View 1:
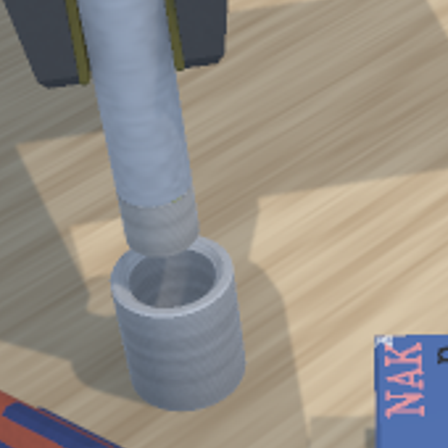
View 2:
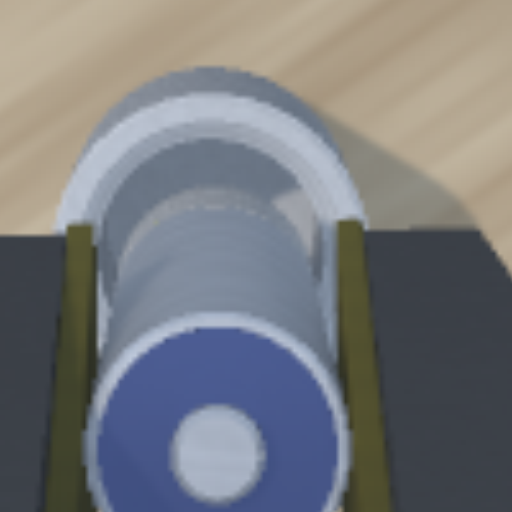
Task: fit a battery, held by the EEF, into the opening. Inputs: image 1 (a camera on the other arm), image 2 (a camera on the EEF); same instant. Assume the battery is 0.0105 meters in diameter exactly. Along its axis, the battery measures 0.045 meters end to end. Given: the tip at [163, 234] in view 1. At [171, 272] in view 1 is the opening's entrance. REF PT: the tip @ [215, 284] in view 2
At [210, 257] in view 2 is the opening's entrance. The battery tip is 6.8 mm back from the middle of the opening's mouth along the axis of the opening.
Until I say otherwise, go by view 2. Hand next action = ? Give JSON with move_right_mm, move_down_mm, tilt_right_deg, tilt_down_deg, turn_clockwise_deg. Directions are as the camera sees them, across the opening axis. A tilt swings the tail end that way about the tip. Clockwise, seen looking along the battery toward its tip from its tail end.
{"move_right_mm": -0.2, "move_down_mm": -0.5, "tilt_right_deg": 0, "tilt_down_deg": 0, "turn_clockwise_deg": 0}
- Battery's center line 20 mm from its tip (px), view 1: [142, 119]
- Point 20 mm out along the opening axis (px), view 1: [151, 162]
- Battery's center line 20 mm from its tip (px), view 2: [216, 346]
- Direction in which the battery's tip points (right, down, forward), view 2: [-0.01, 0.12, 0.99]
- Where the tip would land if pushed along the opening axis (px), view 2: [214, 265]
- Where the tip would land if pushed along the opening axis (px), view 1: [169, 270]
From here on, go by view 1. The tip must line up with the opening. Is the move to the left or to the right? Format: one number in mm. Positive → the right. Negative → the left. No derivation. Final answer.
0
